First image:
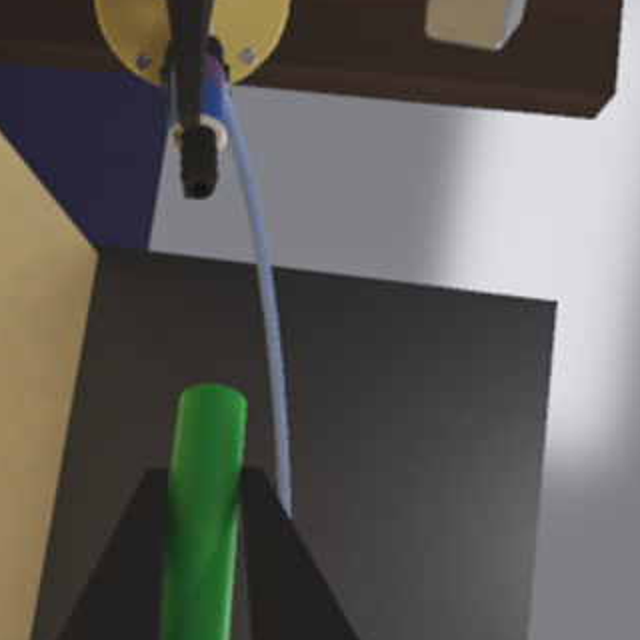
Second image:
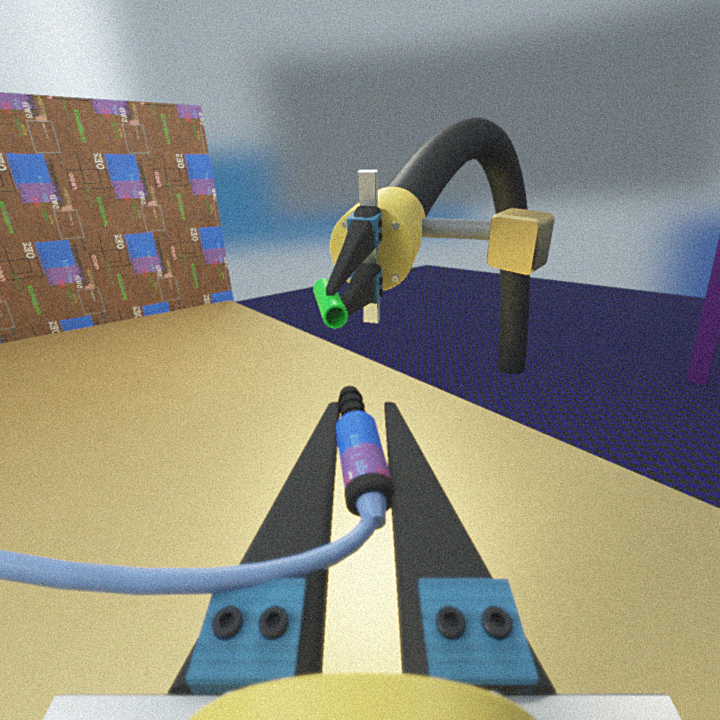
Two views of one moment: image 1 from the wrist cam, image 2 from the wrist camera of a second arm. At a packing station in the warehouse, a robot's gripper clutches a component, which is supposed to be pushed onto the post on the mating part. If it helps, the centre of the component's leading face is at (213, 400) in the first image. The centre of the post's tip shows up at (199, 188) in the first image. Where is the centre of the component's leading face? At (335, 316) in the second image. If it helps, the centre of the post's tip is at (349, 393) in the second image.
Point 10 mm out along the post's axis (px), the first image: (200, 220)
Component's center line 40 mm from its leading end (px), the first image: (190, 633)
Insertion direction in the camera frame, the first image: [-0.02, -0.79, 0.61]
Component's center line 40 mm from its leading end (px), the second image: (325, 291)
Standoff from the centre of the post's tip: 55.7 mm
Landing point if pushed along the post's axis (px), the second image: (351, 389)
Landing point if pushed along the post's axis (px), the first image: (207, 185)
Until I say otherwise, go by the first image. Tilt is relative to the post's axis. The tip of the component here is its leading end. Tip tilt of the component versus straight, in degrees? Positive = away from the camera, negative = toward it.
-3.2°
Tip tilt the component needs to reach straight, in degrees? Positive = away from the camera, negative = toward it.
+3.2°
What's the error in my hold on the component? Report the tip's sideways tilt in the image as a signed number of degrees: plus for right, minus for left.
6.2°
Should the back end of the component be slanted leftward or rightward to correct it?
It should be slanted rightward.
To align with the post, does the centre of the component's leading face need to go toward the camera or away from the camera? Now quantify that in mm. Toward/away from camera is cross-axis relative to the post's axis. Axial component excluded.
Away, 0.8 mm
